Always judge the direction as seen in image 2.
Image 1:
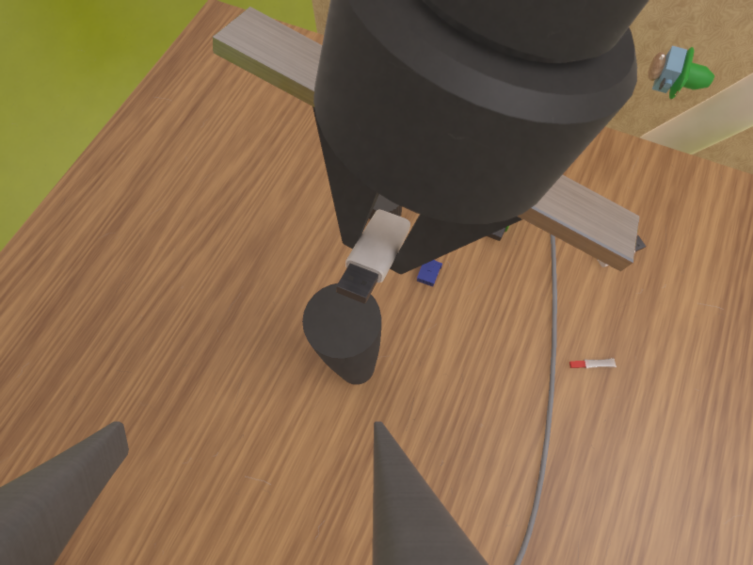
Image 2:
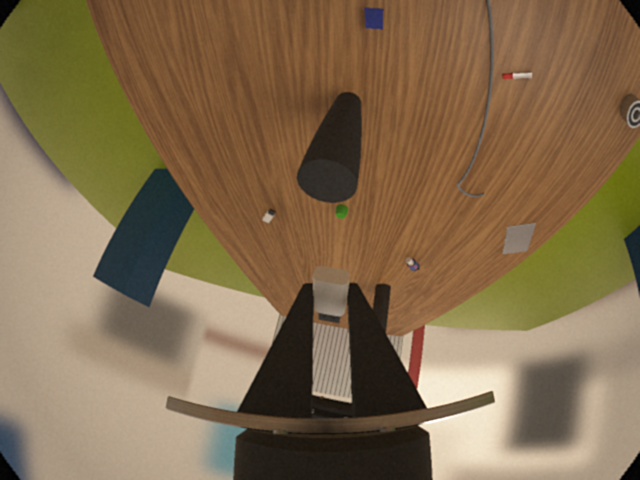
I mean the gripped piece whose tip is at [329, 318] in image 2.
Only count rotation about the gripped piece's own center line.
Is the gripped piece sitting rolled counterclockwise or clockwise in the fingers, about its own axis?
clockwise
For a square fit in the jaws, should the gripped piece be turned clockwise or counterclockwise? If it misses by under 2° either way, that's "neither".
counterclockwise
